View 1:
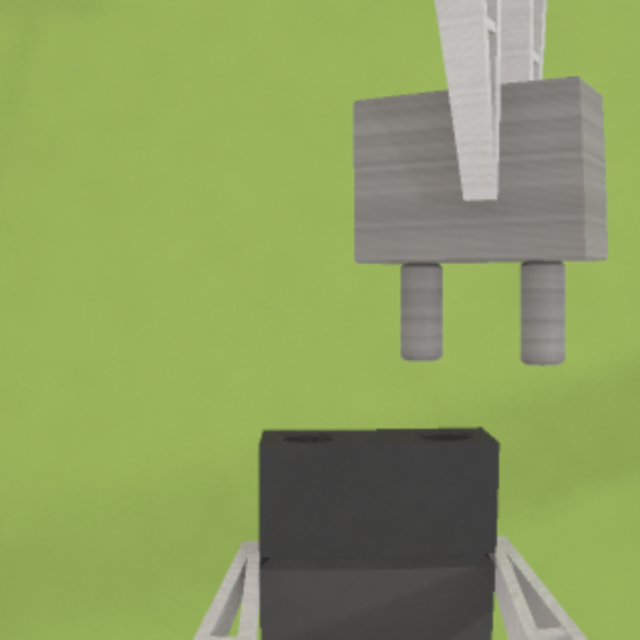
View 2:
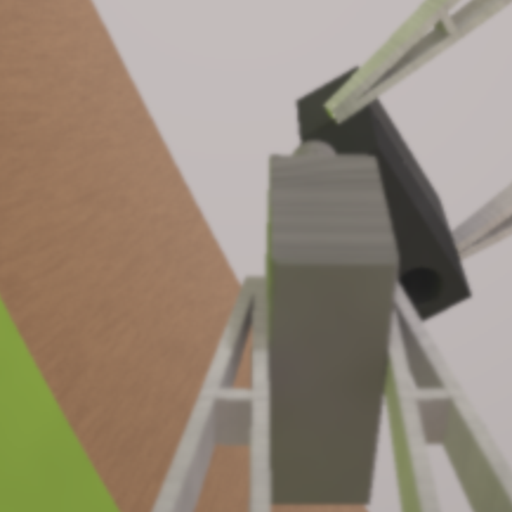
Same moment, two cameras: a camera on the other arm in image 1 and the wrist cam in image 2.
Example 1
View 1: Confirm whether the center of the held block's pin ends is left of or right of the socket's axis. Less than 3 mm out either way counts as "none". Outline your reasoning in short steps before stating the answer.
Tip at (480, 362), socket at (376, 436)
Gap along the axis ≈ 10.1 mm
Pushed straight in, it lands at (479, 427)
Its miss has a component of 102.6 px right
Scale that way ≈ 6.77 px/mm
Offset = 102.6 / 6.77 = 15.2 mm
Answer: Right

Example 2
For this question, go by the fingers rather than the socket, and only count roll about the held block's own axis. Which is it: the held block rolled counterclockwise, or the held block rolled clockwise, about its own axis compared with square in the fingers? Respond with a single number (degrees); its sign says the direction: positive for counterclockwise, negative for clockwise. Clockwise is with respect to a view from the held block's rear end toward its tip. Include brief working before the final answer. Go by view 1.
Across its tip, its midline runs from (403, 359) to (563, 364)
Square in the fingers, that would run from (403, 359) to (563, 364)
So it's rolled about 0°
Answer: 0

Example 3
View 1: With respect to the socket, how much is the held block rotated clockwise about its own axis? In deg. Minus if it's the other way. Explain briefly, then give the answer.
Across its tip, its midline runs from (403, 359) to (563, 364)
Matched to the socket, that would run from (394, 363) to (563, 360)
So it's rolled about 33° clockwise
Answer: +33

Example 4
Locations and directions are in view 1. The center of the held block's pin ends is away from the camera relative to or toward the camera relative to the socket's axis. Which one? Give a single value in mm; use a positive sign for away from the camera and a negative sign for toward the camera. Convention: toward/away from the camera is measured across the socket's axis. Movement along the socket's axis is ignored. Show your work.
View 1: tip at (480, 362), socket at (376, 436)
View 2: tip at (310, 220), socket at (391, 244)
Let g be the gap along the axis, d the offset away from view 1's camera, and s the offset to the right in view 1
s ≈ 15.2 mm
In view 1 it looks 11.2 mm out along the axis: 0.98 g + 0.17 d - 0.01 s = 11.2
In view 2 it looks -10.8 mm across the axis (right is positive): -0.99 d - 0.17 s = -10.8
Solving: g = 10.1 mm, d = 8.3 mm
Answer: +8.3
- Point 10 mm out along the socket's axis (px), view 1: (377, 367)
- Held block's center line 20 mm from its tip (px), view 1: (480, 229)
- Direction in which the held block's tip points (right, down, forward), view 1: [0.00, 1.00, -0.06]
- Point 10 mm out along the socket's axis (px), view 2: (398, 278)
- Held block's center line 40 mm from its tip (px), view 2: (325, 392)
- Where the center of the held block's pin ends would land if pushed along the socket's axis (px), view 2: (307, 188)
